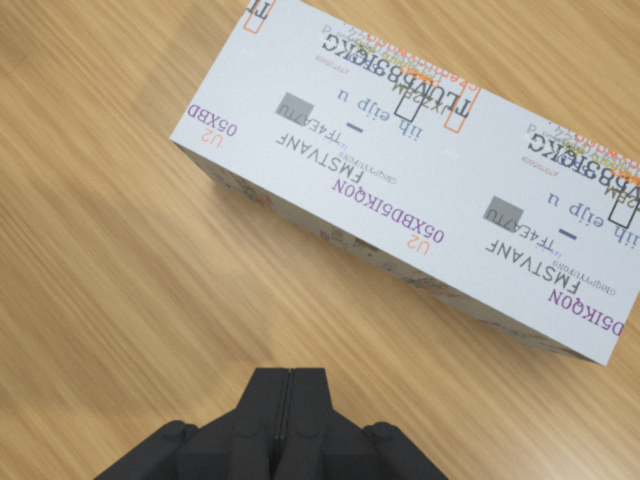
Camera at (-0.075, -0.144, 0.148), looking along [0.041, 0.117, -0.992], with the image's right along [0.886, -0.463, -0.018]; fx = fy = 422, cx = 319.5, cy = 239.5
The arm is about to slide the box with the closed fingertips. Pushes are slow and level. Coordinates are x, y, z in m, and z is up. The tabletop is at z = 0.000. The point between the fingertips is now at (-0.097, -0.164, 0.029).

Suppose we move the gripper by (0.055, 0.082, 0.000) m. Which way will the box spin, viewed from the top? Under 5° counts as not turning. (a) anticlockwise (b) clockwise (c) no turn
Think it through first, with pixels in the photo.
The push goes from (290, 397) to (330, 57).
In the photo, it goes mostly up.
The center of mass is at (407, 182). Projected to the push's height, it's at (412, 175).
The push's line passes left of the center of mass.
Pushing up, left of the center of mass, turns it clockwise.
Answer: b
